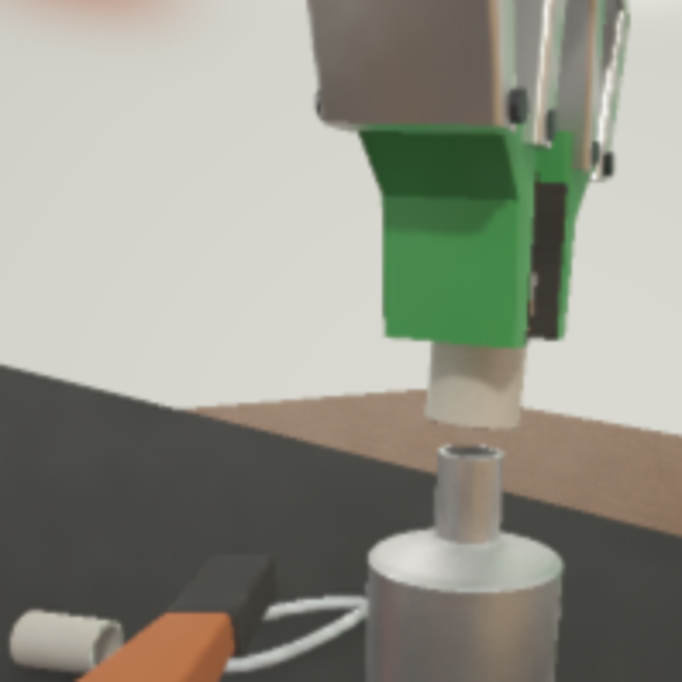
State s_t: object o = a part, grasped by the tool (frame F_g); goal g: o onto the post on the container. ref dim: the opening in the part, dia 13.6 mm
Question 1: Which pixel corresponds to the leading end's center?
(471, 421)

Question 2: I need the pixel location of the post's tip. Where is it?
(471, 451)

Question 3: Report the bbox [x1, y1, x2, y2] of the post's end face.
[438, 444, 504, 458]

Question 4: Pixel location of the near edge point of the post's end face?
(470, 457)

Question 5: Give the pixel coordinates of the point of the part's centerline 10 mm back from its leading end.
(477, 366)

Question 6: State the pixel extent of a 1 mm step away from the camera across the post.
1.1

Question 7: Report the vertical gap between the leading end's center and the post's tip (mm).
5.0 mm

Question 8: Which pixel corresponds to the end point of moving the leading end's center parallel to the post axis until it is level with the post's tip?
(470, 449)

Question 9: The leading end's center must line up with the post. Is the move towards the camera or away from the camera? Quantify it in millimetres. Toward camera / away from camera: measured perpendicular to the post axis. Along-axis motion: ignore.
Hard to tell from this view: probably between 11.0 mm towards and 3.0 mm away. A closer look or another angle would help.

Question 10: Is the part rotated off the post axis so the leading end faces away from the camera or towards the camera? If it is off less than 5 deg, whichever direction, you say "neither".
neither

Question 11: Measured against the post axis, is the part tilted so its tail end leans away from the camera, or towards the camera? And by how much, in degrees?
away, 2 deg

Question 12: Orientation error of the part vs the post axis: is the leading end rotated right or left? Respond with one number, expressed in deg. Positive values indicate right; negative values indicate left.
-3

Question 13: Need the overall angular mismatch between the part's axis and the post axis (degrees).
4 deg
